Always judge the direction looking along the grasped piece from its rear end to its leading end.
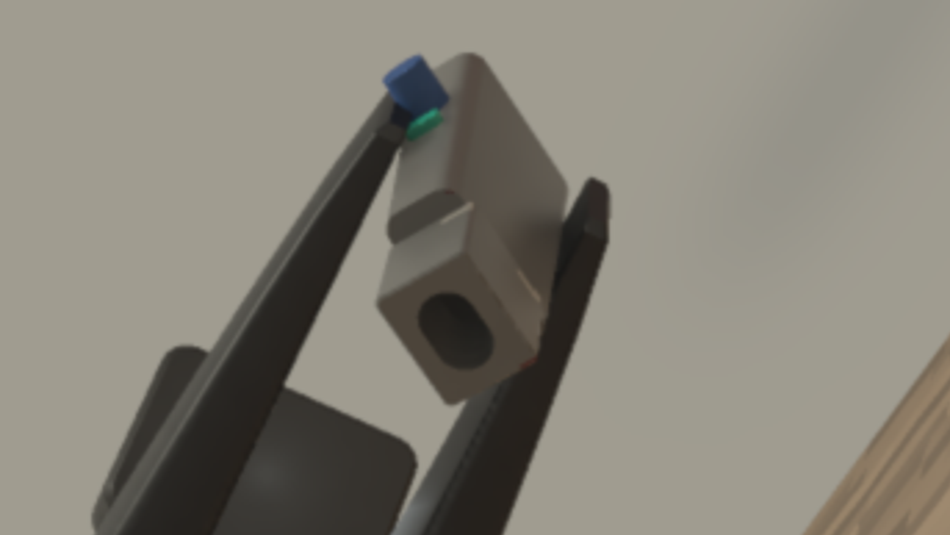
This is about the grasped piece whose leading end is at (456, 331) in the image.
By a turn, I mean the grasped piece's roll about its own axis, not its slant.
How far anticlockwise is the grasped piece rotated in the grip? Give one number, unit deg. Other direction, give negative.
32
